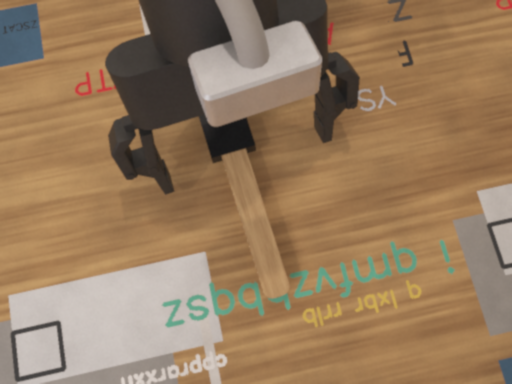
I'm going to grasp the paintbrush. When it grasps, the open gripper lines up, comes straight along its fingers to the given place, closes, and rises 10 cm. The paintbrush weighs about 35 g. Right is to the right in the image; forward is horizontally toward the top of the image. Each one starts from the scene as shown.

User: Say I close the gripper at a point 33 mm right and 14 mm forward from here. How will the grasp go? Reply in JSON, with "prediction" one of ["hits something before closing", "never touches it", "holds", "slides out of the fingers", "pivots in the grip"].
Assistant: {"prediction": "hits something before closing"}

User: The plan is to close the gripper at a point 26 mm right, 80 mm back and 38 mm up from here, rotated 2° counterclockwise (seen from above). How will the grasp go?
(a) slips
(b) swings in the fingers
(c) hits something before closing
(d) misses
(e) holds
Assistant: d

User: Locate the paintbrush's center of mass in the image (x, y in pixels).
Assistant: [236, 161]

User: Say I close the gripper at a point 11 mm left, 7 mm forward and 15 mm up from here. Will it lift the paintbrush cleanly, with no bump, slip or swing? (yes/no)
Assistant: no
